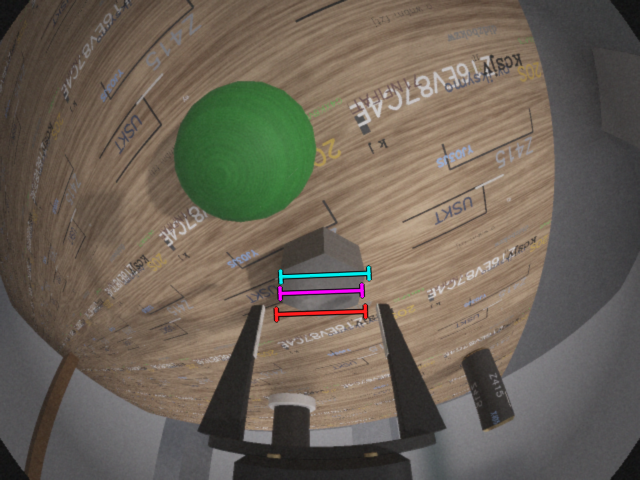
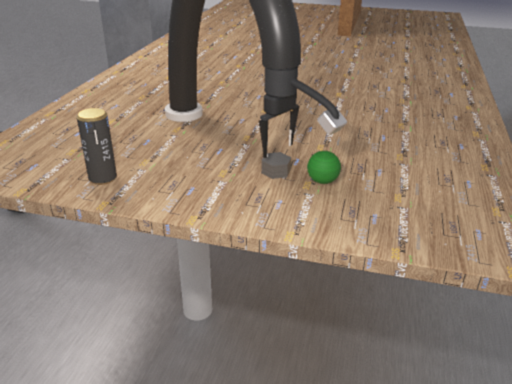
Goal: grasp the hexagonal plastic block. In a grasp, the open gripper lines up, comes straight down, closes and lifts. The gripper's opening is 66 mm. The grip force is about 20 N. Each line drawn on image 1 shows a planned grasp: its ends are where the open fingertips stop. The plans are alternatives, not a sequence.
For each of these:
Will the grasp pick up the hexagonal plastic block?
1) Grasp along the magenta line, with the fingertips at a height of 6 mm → No.
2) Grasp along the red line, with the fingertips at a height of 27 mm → No.
